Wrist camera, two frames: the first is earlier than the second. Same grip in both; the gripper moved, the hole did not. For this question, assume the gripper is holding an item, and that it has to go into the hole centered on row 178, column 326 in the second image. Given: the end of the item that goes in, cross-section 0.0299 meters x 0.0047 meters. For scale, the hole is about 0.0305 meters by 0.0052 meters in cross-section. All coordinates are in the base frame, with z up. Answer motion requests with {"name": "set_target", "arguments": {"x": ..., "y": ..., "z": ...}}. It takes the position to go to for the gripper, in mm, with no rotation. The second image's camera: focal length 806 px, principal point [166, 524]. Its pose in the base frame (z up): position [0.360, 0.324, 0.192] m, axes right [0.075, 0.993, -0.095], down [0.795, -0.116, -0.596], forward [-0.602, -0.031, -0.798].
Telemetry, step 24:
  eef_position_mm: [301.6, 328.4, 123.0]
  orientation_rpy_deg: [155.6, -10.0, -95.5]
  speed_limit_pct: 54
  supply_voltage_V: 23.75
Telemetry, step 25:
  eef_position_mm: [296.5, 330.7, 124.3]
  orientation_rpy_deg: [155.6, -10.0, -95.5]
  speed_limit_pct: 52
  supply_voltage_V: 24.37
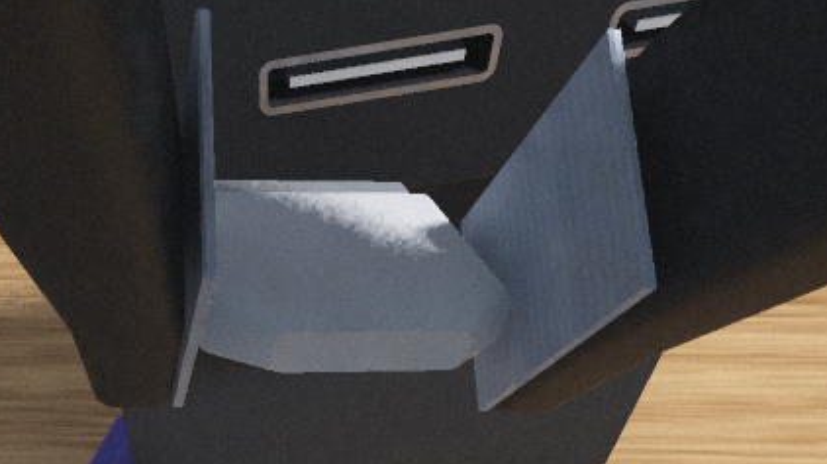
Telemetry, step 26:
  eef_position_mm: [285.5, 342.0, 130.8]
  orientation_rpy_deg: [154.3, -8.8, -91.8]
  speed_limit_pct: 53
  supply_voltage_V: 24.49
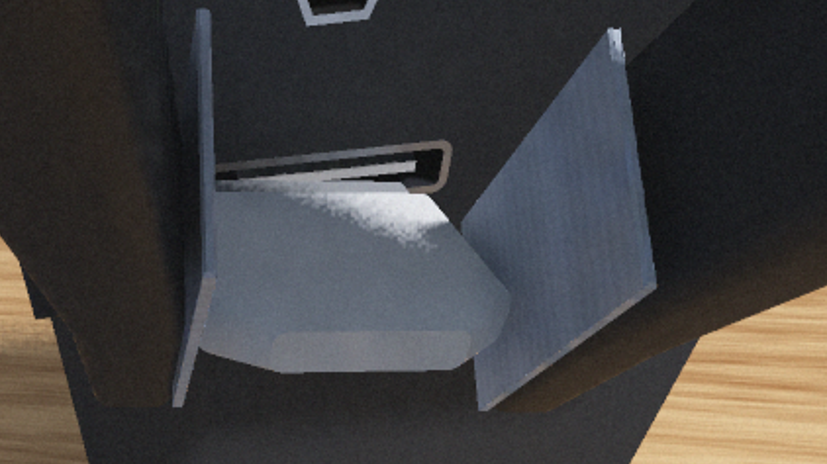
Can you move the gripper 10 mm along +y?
{"name": "set_target", "arguments": {"x": 285.5, "y": 352.0, "z": 130.8}}

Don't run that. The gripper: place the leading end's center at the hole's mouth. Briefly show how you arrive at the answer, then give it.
Now at [285.5, 342.0, 130.8]
Move by [-3.3, 5.6, 0.1]
x: 285.5 - 3.3 = 282.2
y: 342.0 + 5.6 = 347.6
z: 130.8 + 0.1 = 130.9
Final answer: {"name": "set_target", "arguments": {"x": 282.2, "y": 347.6, "z": 130.9}}

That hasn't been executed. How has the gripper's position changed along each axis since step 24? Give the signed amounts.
[-16.1, 13.6, 7.8]
